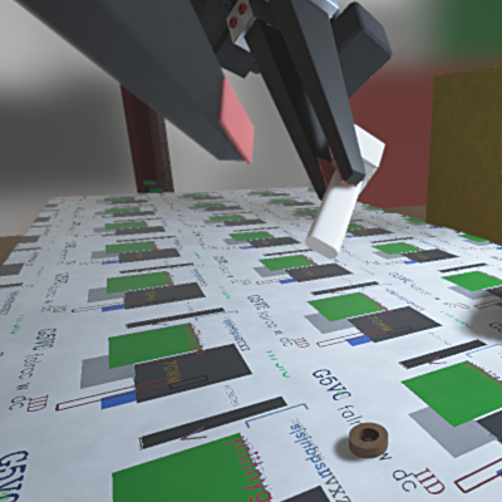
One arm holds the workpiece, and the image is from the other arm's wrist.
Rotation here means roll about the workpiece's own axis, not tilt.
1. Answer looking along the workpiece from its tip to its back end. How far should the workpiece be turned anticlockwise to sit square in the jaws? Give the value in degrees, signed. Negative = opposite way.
-13

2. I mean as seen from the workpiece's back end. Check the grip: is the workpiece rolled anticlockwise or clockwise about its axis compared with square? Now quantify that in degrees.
clockwise, 13 deg

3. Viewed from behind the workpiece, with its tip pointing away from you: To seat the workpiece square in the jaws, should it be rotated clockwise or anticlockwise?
anticlockwise
